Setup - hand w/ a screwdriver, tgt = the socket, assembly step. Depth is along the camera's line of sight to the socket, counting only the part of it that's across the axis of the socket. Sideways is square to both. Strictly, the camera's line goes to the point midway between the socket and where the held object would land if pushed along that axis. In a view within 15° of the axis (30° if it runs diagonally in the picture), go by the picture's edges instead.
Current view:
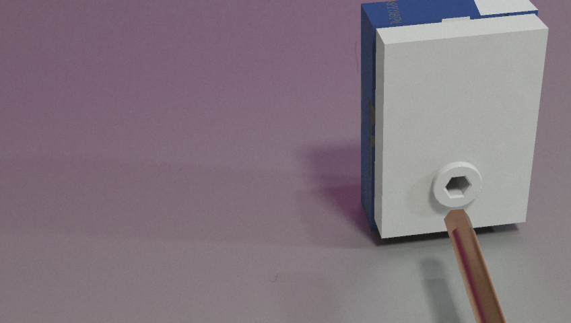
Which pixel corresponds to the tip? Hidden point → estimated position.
(456, 217)
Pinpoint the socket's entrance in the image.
(457, 187)
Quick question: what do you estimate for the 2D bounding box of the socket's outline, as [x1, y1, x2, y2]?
[446, 177, 469, 196]
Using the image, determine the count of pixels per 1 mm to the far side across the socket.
2.2
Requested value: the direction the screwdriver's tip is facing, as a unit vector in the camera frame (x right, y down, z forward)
[-0.06, -0.58, 0.81]
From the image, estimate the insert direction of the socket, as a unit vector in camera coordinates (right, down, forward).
[-0.13, -0.52, 0.84]
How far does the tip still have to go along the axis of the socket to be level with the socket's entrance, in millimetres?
18 mm
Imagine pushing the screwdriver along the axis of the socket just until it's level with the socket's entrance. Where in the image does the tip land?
(441, 187)
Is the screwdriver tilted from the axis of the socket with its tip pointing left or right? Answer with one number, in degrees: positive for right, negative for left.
5.5
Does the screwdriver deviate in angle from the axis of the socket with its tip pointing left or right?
Right
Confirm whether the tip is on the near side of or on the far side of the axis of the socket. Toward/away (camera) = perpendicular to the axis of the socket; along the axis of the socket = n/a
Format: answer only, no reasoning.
Near side
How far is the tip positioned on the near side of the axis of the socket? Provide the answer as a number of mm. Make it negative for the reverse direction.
3
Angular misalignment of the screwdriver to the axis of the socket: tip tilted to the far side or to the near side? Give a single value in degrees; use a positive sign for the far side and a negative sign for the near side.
-1.8
